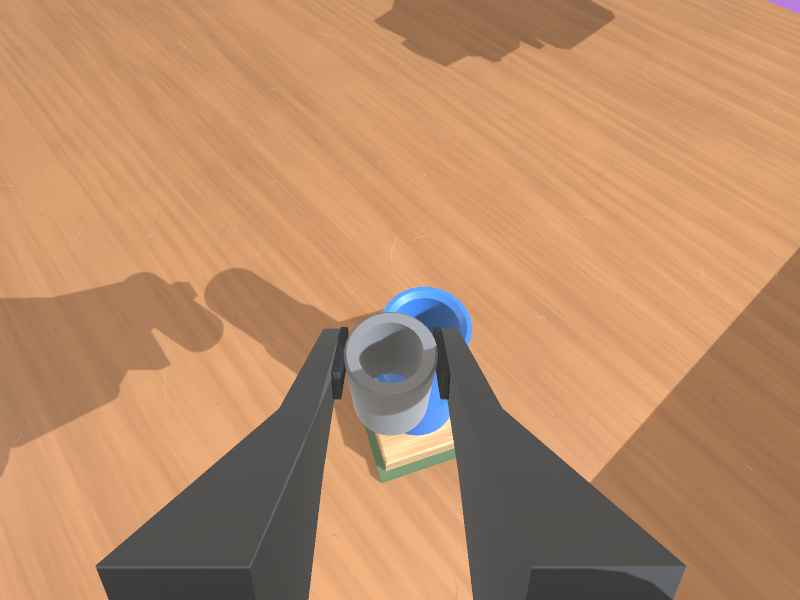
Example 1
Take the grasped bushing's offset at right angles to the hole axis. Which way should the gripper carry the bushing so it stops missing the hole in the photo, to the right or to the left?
It should carry it to the right.
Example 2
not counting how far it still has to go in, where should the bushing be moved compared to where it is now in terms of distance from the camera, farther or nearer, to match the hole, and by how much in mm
farther, 20.0 mm
